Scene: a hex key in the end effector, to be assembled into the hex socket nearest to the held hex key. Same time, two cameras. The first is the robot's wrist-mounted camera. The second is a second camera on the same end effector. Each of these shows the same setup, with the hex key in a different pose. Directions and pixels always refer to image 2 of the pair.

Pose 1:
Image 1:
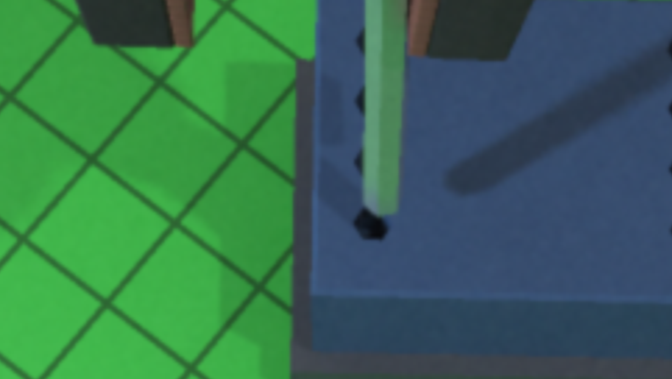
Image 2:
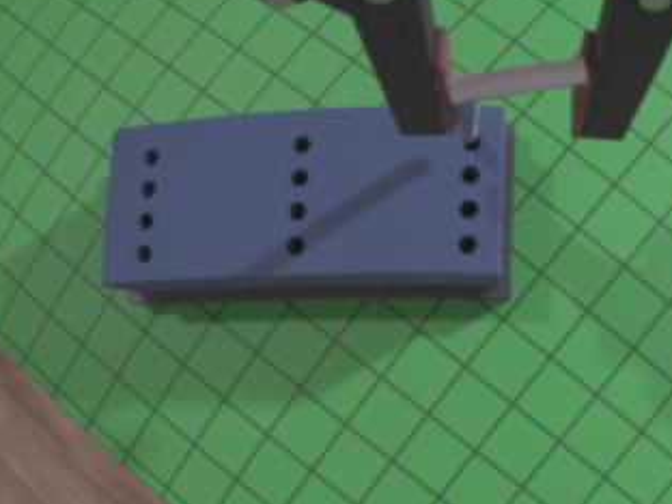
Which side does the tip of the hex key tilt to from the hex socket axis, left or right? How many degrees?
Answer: Left, 1°

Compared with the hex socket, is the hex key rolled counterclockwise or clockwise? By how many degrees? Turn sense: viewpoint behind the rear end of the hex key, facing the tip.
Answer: Counterclockwise, 12°

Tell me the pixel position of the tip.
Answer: (466, 134)

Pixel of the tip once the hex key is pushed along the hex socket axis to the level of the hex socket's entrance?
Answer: (467, 141)

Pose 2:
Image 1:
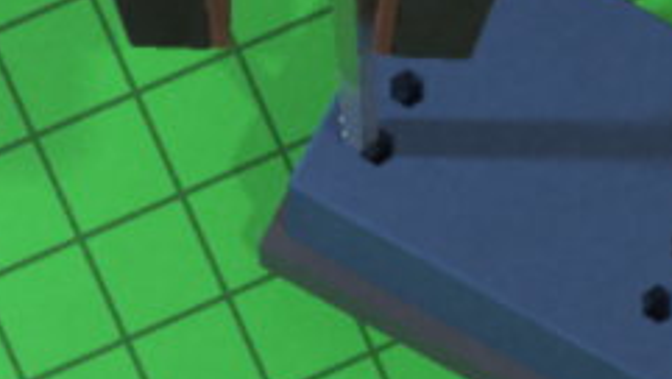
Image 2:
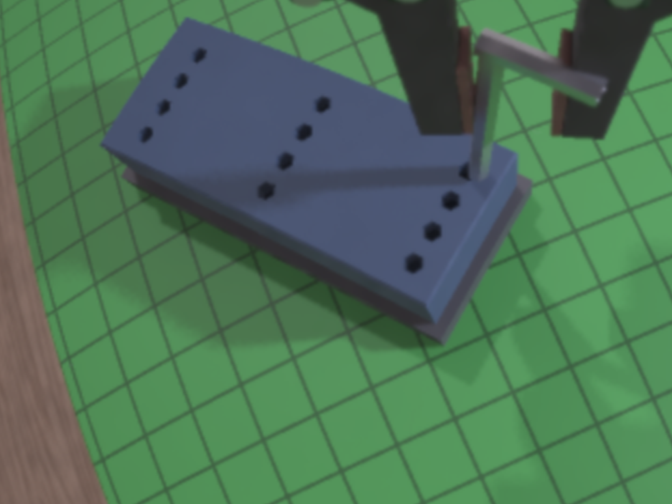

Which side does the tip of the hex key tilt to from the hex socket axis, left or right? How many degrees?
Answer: Left, 5°

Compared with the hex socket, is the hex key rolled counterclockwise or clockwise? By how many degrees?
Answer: Counterclockwise, 4°

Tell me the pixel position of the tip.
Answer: (477, 172)

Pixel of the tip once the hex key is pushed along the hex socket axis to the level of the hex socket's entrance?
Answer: (478, 175)

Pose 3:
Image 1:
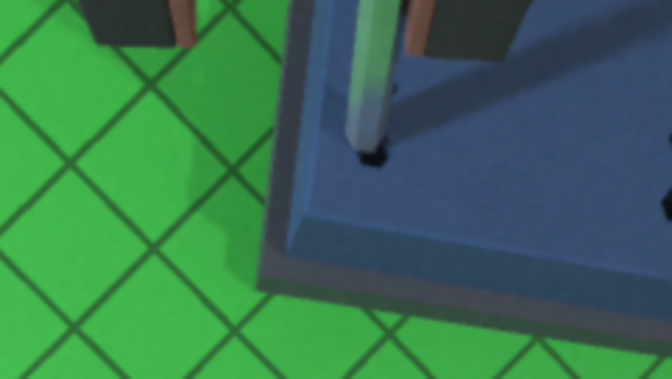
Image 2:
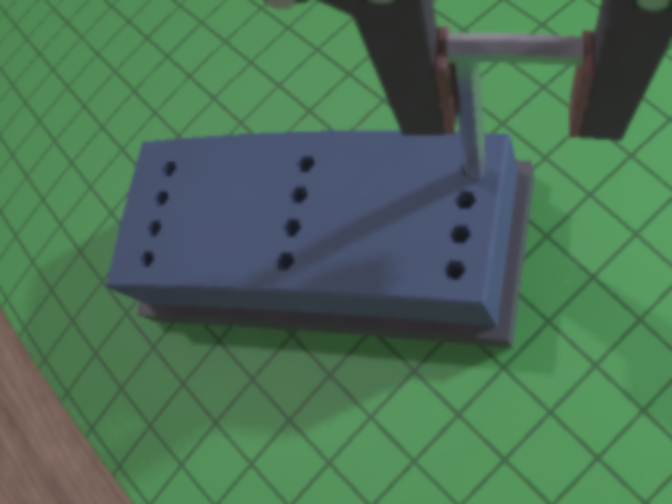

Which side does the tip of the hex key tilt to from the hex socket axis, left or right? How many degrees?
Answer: Left, 5°

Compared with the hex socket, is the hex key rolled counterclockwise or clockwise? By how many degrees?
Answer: Counterclockwise, 6°

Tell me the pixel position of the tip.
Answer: (475, 171)

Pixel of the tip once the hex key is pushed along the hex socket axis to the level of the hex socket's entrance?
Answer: (475, 172)

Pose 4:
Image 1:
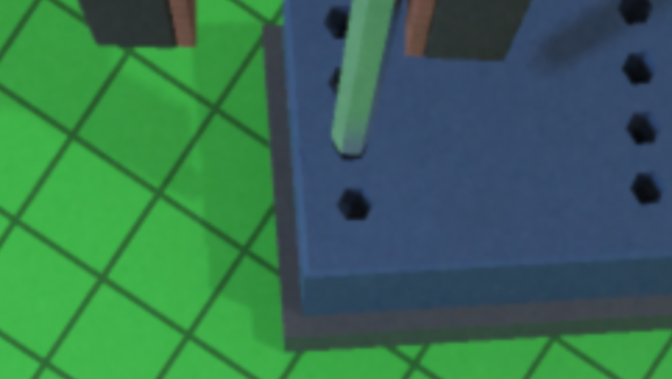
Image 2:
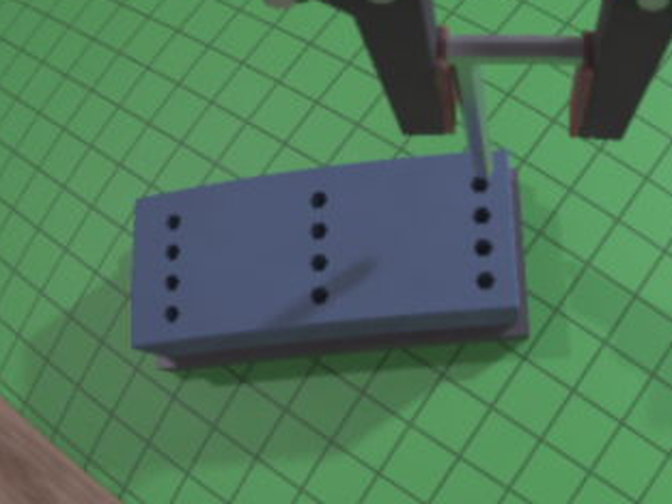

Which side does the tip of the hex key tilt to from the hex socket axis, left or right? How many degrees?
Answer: Right, 2°

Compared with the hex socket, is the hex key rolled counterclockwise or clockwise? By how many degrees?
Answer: Clockwise, 5°

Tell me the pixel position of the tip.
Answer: (483, 170)

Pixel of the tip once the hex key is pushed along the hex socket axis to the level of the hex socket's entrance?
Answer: (484, 193)

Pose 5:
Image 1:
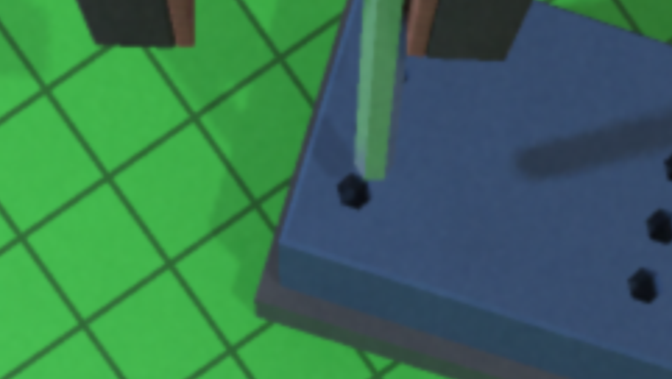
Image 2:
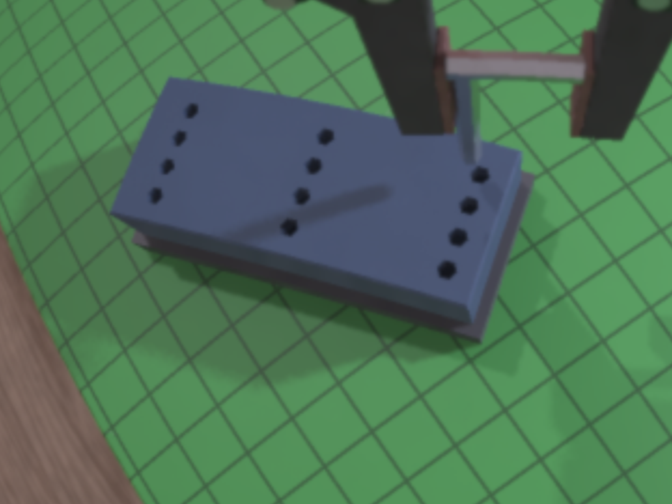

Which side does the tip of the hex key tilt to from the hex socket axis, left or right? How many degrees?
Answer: Left, 1°

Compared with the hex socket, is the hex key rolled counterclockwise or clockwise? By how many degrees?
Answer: Counterclockwise, 16°

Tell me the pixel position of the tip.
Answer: (470, 156)

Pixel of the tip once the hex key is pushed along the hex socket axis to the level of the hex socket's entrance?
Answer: (472, 173)

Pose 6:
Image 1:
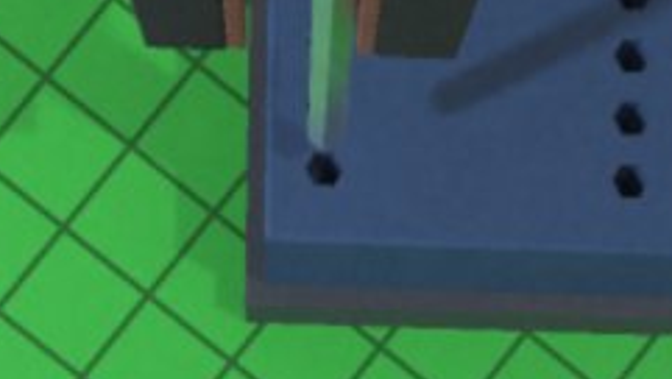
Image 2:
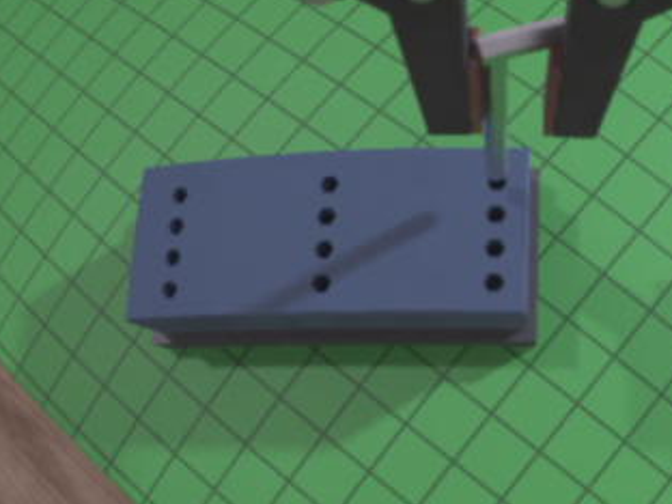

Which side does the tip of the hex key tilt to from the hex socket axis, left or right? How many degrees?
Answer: Left, 1°

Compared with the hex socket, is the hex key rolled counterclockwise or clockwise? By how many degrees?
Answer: Counterclockwise, 20°

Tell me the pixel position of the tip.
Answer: (496, 172)

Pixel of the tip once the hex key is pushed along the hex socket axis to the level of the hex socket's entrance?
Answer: (497, 185)
